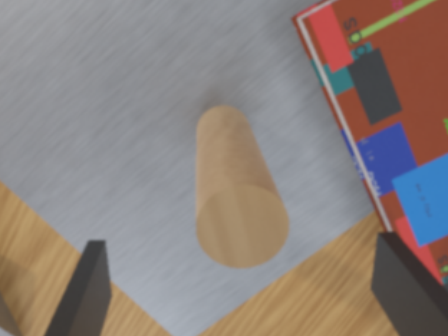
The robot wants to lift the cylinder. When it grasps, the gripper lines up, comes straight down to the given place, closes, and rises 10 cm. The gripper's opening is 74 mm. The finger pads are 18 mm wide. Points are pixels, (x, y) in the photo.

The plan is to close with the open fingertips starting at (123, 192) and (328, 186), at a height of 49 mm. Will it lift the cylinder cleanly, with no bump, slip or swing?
No
